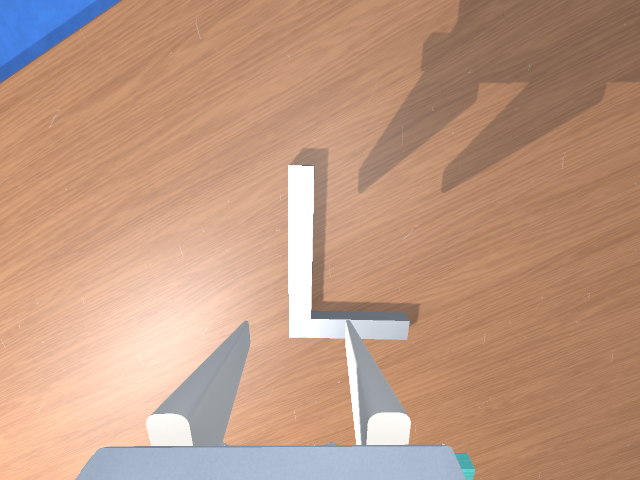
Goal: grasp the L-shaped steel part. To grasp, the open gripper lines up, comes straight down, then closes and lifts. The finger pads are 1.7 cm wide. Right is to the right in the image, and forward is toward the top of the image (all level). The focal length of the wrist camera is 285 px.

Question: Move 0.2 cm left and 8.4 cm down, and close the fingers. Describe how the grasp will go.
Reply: It's held firmly, and lifts cleanly.
